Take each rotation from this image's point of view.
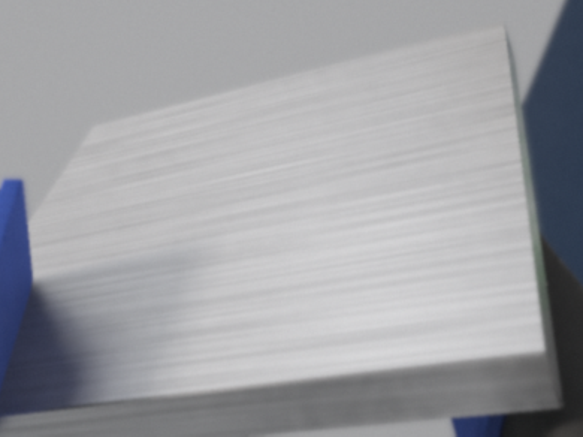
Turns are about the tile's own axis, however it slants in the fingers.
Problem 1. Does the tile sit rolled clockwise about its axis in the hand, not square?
no
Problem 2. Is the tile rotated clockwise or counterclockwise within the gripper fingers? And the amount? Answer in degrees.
23° counterclockwise
